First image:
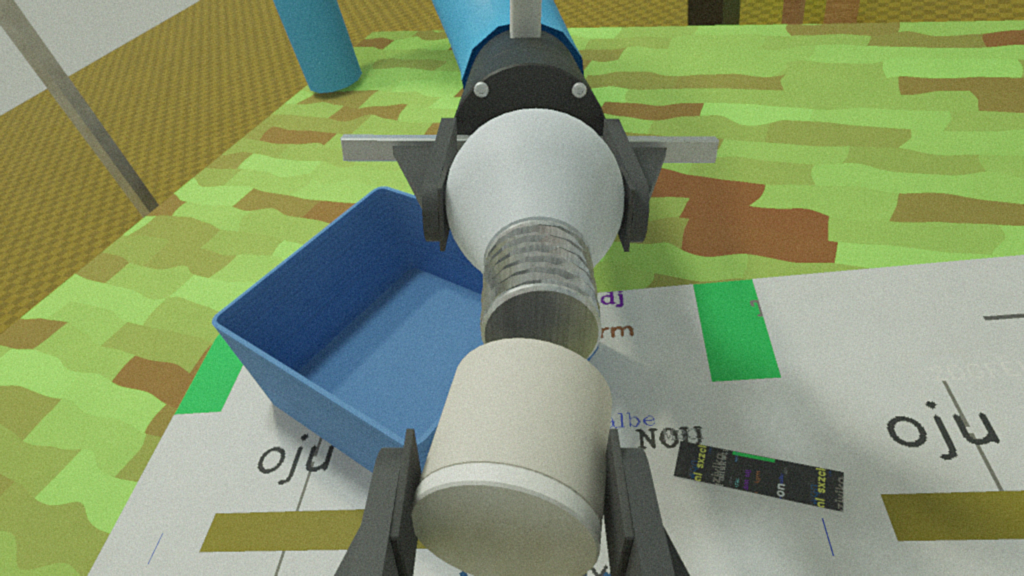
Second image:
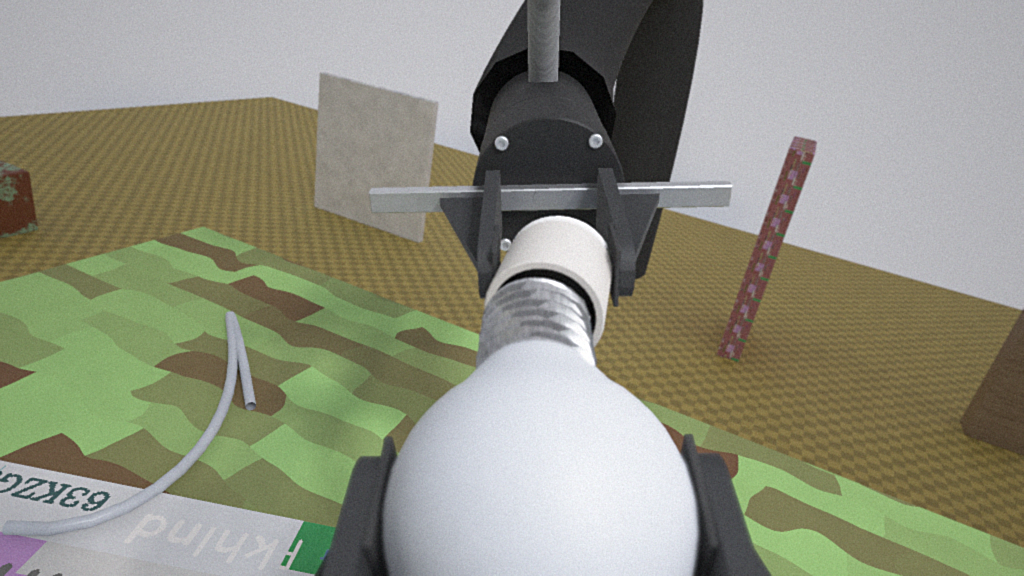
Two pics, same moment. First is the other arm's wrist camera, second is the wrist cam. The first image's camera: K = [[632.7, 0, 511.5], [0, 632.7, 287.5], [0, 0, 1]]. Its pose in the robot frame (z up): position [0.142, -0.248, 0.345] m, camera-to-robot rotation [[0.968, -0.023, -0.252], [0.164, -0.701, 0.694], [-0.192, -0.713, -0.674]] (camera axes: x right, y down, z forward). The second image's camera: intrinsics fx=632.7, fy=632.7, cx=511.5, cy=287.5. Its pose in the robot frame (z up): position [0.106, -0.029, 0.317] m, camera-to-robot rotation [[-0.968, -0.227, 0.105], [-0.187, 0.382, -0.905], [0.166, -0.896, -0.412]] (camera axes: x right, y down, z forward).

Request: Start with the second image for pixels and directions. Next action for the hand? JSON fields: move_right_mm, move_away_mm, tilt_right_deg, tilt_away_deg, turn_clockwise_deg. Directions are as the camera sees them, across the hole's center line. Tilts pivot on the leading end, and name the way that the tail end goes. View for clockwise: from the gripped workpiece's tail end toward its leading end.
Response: {"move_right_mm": 1.4, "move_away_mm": 4.9, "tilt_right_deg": -11, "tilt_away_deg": 0, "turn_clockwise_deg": 0}
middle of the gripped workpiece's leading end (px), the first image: (541,335)
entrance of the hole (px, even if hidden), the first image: (532,394)
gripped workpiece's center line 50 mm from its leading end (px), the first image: (534,211)
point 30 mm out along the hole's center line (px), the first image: (552,296)
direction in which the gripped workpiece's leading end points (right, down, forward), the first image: [0.00, 0.61, -0.79]
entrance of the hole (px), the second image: (543,316)
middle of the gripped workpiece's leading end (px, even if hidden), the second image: (535,322)
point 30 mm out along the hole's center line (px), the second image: (521,385)
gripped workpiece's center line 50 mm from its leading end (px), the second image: (538,485)
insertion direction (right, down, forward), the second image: [0.20, -0.46, 0.87]
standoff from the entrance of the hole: 11.6 mm
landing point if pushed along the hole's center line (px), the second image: (543,298)
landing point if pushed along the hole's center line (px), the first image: (532,377)
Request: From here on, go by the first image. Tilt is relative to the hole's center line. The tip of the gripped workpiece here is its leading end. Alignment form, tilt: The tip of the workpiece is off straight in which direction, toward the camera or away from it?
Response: The tip is off straight by 4° toward the camera.
